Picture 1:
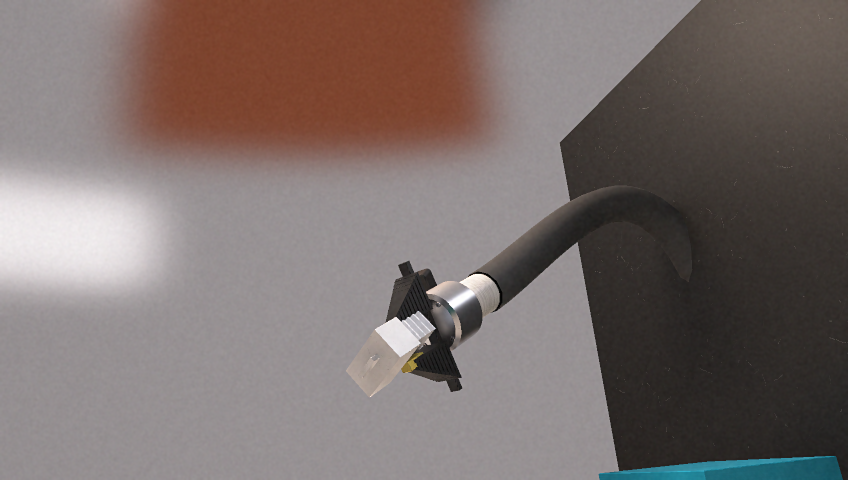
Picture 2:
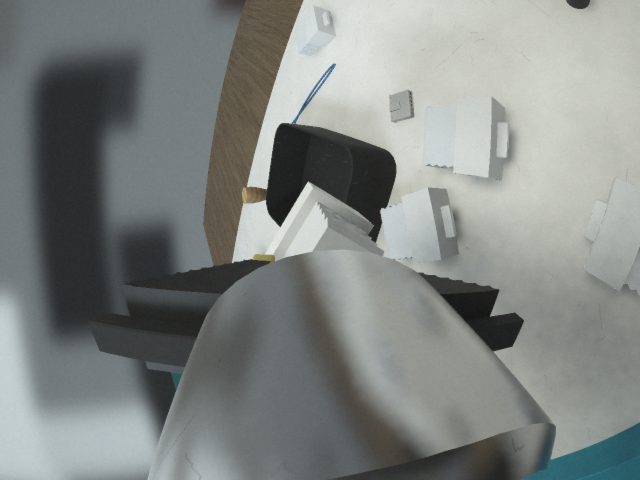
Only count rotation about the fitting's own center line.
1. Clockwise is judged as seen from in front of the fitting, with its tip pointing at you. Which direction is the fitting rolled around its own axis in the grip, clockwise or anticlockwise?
anticlockwise
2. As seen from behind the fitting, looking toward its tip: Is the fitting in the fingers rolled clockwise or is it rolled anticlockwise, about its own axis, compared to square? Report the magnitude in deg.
27.9 degrees clockwise
